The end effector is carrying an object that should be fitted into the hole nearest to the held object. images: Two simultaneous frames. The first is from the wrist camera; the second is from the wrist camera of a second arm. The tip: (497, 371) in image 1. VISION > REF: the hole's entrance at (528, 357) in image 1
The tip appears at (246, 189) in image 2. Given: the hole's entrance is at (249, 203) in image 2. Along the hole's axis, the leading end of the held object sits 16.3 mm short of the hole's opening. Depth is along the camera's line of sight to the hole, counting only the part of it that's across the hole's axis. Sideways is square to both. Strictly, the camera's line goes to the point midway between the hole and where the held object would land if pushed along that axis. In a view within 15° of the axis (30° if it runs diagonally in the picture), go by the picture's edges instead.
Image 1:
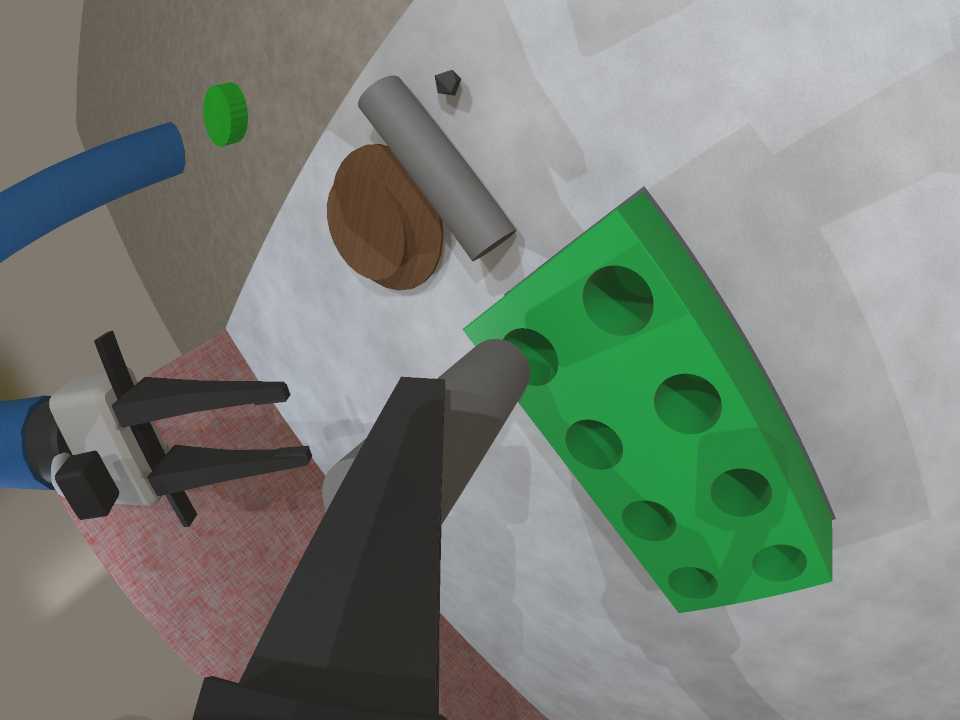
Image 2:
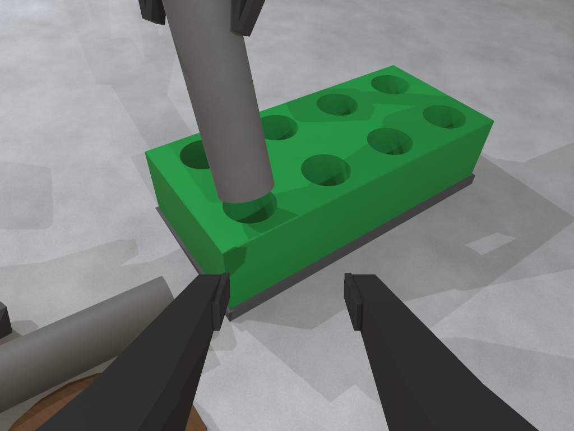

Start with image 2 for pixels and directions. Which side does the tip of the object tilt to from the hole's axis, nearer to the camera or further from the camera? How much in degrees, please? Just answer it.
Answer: nearer, 17°
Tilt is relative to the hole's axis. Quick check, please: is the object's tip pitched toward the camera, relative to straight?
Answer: Yes
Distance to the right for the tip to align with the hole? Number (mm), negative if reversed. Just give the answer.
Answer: 1.5
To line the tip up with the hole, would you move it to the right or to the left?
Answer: right
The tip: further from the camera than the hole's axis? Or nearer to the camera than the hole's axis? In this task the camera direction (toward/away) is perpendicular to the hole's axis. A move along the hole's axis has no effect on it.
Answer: nearer
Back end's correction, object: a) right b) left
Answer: a
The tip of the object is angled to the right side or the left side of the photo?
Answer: It is angled to the right side.
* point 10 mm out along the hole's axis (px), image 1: (518, 368)
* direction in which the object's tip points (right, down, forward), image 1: [0.29, -0.27, 0.92]
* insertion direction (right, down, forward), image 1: [0.51, -0.44, 0.73]
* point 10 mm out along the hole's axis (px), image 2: (249, 189)
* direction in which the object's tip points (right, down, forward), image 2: [0.17, 0.86, 0.48]
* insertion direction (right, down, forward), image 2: [-0.02, 0.70, 0.71]
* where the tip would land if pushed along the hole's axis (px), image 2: (247, 212)
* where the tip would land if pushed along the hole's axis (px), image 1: (515, 354)
